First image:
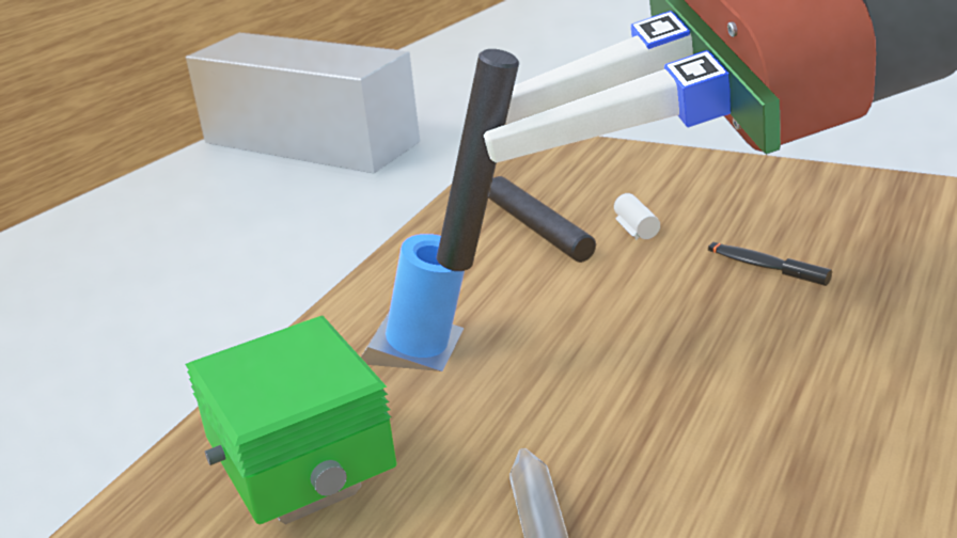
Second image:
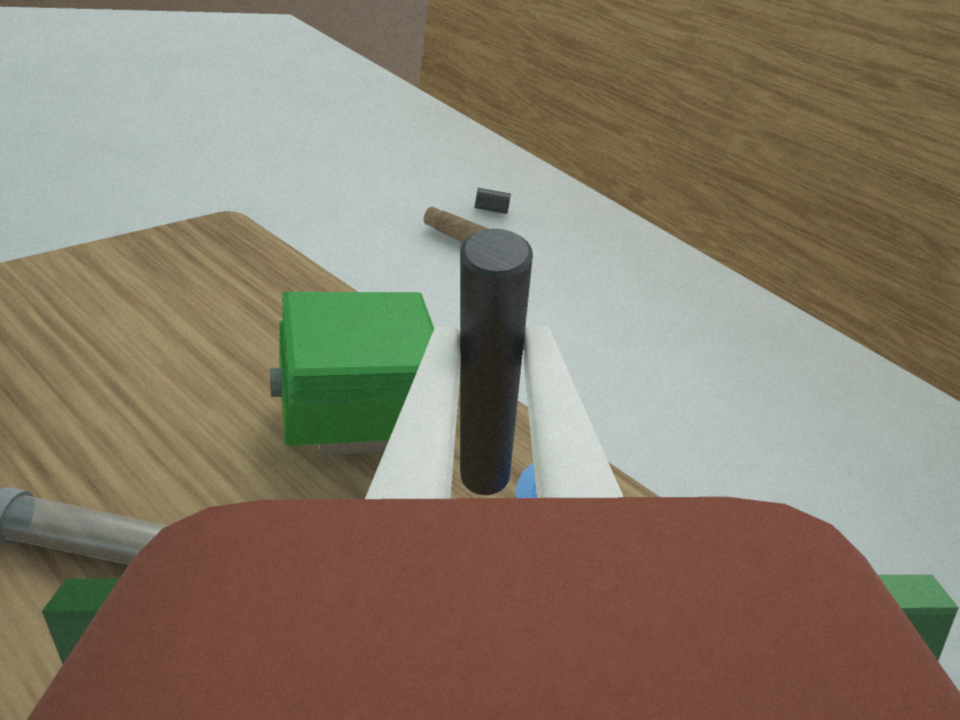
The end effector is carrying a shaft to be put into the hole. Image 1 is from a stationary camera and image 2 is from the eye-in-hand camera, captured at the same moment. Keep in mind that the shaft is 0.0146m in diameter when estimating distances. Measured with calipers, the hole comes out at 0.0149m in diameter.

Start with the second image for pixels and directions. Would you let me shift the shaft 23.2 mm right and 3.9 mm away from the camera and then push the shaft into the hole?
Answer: Yes. It's already straight, so go ahead.
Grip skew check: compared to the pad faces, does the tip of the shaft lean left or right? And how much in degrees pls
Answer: 2 degrees left
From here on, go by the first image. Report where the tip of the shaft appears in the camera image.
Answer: (454, 262)
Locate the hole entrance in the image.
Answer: (434, 252)
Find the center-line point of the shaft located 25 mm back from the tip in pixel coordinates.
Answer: (466, 208)
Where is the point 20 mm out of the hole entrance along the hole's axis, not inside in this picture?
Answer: (442, 211)
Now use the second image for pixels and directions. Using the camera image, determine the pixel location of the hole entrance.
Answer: (561, 494)
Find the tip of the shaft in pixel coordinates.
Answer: (485, 474)
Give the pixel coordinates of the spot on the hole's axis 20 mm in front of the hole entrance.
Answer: (568, 460)
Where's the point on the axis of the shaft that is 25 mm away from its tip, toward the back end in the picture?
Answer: (487, 426)
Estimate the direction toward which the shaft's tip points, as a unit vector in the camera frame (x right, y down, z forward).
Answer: [-0.02, 0.64, 0.77]
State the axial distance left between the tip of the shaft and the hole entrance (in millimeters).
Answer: 11.6
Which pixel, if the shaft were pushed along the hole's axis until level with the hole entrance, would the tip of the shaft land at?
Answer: (484, 494)
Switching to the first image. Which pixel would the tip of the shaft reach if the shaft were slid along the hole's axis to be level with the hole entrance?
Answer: (449, 286)
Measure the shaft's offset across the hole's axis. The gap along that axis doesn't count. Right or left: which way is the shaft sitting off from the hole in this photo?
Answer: right
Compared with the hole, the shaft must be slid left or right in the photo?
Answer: Left
